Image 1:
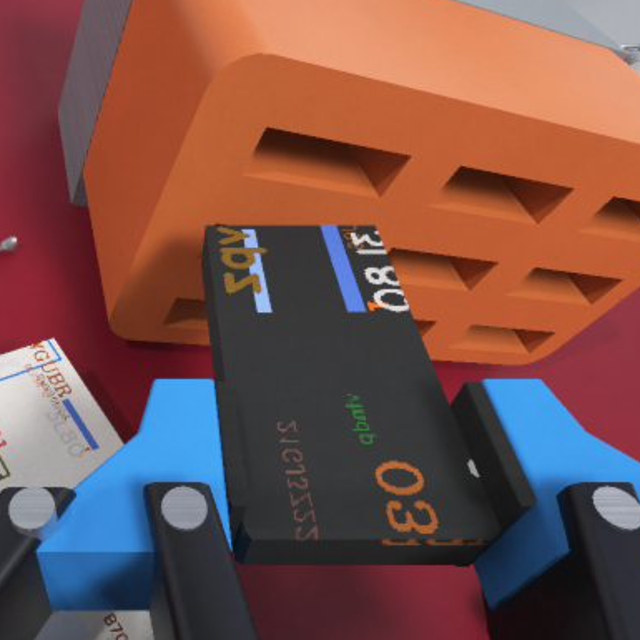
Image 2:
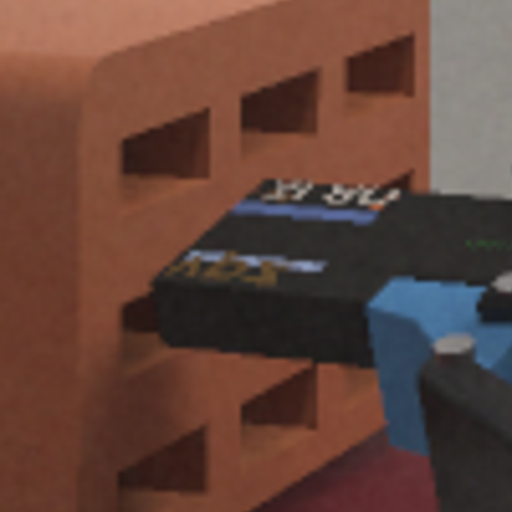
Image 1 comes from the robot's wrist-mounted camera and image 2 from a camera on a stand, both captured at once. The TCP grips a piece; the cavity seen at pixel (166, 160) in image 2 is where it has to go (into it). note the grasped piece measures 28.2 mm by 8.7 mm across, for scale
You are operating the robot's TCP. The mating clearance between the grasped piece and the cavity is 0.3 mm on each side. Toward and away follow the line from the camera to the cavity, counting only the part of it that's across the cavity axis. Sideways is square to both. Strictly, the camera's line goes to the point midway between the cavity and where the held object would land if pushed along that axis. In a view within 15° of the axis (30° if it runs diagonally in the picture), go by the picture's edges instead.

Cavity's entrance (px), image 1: (327, 165)
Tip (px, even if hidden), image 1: (284, 242)
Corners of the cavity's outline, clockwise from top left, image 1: (266, 126), (412, 155), (380, 198), (241, 175)
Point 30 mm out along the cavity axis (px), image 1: (401, 296)
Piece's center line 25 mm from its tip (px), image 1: (312, 353)
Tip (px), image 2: (209, 260)
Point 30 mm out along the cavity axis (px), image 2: (390, 175)
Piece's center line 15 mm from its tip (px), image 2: (314, 270)
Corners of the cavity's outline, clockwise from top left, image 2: (120, 139), (210, 107), (209, 180), (120, 216)
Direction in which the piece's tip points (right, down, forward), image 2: [-0.86, 0.03, 0.50]
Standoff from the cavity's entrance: 8.2 mm
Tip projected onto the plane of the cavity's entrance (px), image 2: (149, 255)
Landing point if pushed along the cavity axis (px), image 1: (270, 210)
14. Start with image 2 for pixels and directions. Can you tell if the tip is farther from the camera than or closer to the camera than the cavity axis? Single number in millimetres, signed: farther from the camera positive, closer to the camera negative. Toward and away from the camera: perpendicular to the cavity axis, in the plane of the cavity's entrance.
-3.2
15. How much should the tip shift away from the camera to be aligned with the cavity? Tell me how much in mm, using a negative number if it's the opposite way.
3.2
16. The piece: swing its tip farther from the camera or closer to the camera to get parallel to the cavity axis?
Closer
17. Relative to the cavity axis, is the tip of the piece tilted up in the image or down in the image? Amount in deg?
1 degree up
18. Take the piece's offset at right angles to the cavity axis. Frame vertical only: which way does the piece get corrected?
Toward the top
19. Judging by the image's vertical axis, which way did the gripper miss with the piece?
Down
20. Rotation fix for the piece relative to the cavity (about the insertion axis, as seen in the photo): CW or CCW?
CW
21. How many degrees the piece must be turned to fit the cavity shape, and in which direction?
17° clockwise
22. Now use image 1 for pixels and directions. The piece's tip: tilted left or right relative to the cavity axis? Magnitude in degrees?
6 degrees right
